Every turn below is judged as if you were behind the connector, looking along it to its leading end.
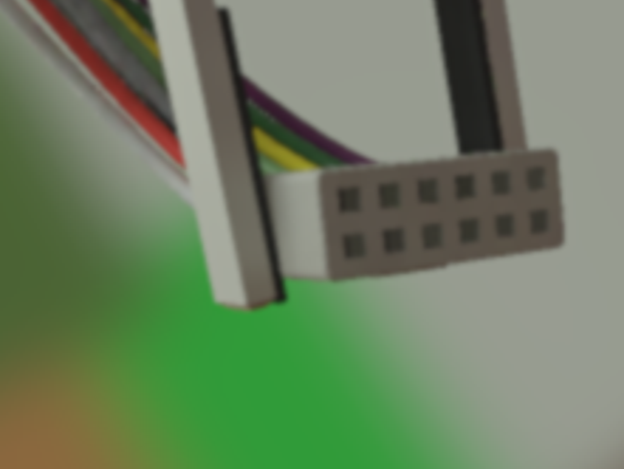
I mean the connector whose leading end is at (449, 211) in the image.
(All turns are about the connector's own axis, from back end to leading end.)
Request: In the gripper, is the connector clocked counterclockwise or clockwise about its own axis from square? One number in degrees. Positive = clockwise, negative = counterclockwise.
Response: -6.2
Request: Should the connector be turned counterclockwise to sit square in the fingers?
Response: no
